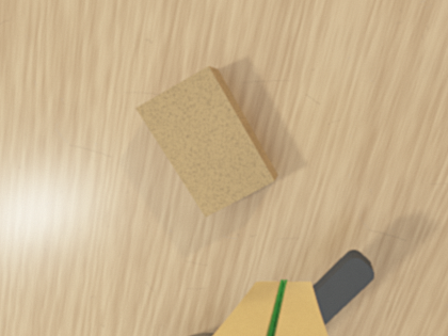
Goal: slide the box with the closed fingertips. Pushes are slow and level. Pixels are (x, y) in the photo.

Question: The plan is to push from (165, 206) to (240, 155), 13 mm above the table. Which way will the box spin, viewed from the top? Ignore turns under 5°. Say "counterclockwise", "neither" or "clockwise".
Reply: counterclockwise
